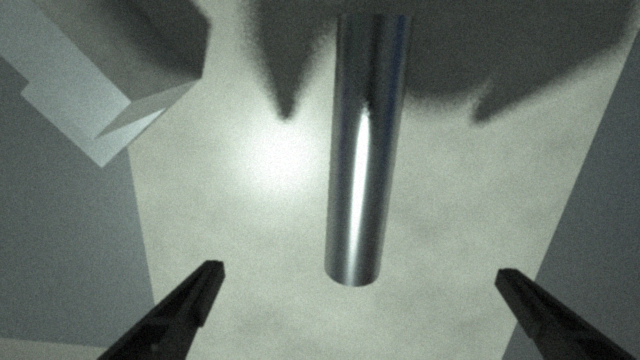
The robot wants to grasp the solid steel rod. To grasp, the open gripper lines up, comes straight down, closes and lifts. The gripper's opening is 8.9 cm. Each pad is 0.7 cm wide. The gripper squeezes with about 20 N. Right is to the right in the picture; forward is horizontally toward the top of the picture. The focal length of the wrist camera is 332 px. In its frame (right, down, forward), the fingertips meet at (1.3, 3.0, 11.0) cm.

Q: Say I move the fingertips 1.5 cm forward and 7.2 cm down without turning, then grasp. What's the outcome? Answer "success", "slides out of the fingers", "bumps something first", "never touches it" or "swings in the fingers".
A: success
